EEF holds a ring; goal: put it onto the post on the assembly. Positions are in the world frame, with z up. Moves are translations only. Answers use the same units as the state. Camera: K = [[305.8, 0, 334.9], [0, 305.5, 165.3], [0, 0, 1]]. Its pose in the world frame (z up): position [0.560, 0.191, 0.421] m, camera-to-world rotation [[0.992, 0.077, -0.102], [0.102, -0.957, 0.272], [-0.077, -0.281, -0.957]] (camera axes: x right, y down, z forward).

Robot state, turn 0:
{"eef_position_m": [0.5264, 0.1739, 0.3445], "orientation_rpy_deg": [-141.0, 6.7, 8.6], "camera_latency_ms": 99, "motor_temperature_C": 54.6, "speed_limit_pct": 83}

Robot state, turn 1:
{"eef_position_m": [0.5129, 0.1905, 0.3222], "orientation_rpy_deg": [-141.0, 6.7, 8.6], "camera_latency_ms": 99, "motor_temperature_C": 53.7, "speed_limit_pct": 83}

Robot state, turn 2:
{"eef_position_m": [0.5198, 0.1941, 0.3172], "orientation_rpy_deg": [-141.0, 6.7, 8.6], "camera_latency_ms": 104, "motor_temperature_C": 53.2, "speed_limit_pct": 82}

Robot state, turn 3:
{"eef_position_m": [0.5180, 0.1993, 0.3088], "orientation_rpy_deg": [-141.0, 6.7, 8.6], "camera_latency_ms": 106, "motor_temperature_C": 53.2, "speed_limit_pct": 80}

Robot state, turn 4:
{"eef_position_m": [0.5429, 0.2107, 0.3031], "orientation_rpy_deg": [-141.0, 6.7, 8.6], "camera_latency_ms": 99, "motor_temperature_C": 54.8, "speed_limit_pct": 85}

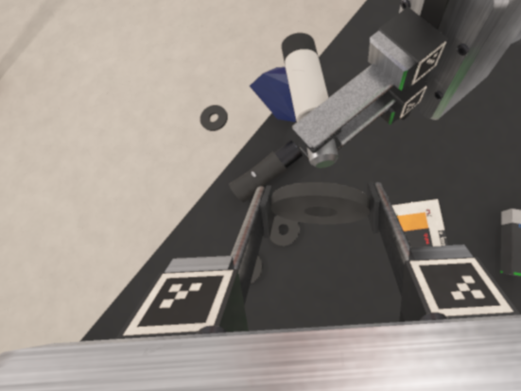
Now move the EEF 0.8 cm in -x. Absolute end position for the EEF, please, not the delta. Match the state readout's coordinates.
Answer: [0.5349, 0.2107, 0.3031]
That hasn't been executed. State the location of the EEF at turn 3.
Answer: [0.5180, 0.1993, 0.3088]
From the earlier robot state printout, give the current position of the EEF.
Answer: [0.5429, 0.2107, 0.3031]
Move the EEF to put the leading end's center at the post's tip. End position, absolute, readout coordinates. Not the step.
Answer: [0.5419, 0.2271, 0.2959]
